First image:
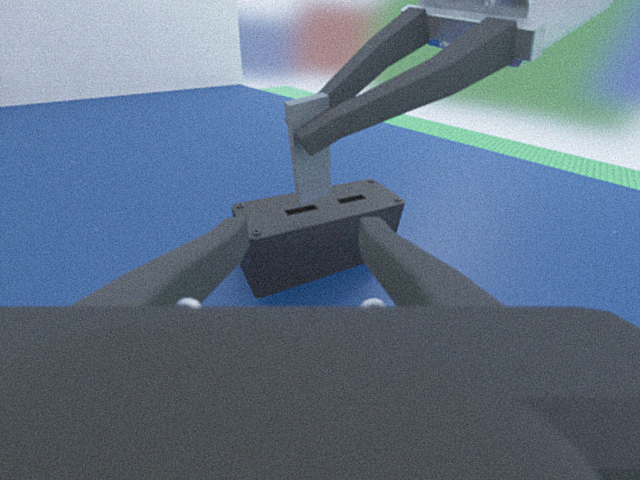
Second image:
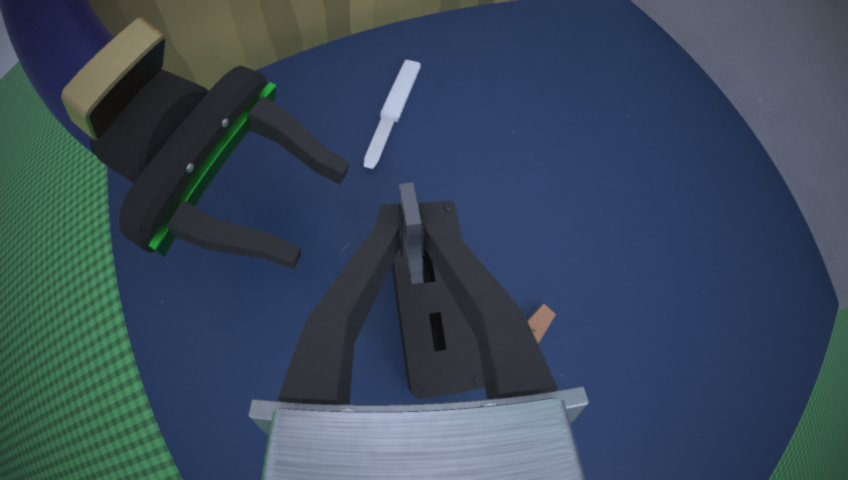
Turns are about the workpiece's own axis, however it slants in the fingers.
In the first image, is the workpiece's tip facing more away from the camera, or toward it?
away
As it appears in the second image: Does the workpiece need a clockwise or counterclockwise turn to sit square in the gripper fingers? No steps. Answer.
clockwise
